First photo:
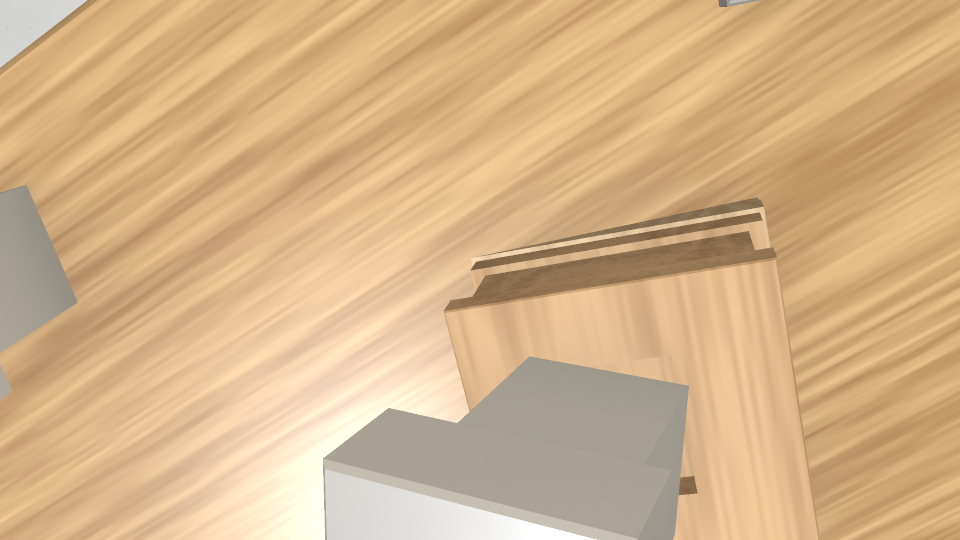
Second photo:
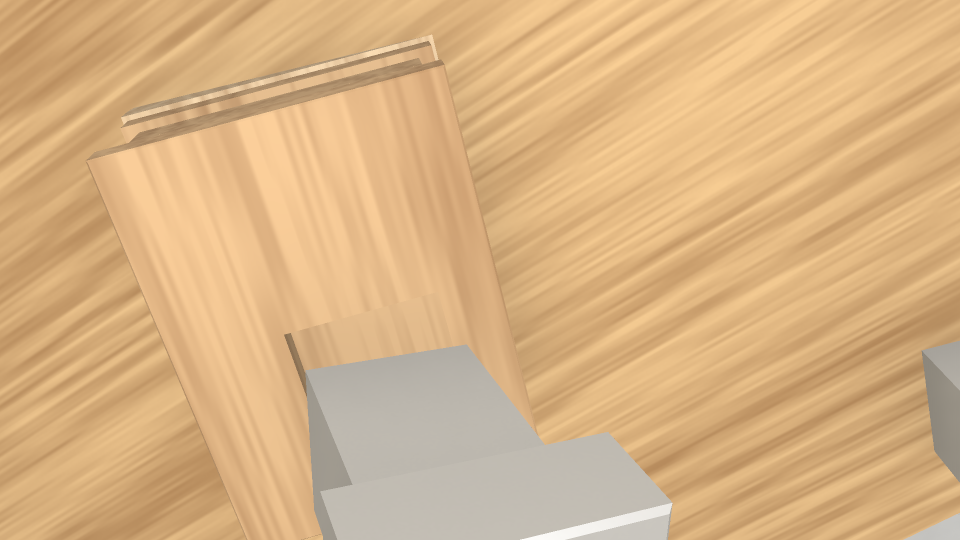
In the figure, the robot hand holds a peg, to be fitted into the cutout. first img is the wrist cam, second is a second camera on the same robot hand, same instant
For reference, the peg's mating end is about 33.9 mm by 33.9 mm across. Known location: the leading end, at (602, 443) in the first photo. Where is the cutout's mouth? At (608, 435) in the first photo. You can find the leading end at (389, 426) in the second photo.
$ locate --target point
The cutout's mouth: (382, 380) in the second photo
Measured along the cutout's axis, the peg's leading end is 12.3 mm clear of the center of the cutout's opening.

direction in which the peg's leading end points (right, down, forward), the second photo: [-0.36, -0.37, 0.86]
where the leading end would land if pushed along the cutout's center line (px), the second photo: (386, 397)
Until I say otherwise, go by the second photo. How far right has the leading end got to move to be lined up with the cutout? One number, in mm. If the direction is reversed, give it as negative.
0
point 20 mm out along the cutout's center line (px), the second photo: (386, 427)
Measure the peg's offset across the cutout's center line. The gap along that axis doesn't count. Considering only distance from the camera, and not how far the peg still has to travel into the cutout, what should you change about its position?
Move it closer to the camera
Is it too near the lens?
No
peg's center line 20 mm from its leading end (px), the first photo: (572, 487)
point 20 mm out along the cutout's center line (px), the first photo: (602, 481)
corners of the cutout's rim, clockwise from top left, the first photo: (518, 376), (671, 355), (697, 493), (550, 508)
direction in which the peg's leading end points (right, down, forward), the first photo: [0.41, -0.25, 0.88]
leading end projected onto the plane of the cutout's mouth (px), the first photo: (606, 417)
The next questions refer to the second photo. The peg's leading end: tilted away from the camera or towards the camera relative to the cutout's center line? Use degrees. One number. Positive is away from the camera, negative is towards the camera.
-3
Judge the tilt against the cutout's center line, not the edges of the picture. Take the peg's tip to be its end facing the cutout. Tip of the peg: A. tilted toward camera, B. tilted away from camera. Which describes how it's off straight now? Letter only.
A
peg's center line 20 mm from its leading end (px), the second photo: (417, 480)
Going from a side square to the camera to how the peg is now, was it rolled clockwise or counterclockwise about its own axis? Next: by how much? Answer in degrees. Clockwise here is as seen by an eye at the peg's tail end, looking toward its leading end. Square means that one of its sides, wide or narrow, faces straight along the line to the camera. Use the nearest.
22° clockwise
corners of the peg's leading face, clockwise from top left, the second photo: (308, 371), (462, 346), (460, 474), (316, 505)
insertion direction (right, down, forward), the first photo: [0.19, -0.31, 0.93]
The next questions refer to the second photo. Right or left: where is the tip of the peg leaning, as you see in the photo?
left
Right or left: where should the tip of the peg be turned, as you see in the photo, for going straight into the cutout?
right
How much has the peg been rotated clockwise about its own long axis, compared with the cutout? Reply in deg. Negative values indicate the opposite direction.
14
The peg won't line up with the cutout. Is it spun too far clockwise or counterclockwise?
It's spun 14° too far clockwise.
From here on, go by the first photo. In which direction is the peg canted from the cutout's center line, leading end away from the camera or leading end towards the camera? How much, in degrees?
1° away
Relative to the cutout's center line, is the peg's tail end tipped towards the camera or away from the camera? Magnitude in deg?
1° towards
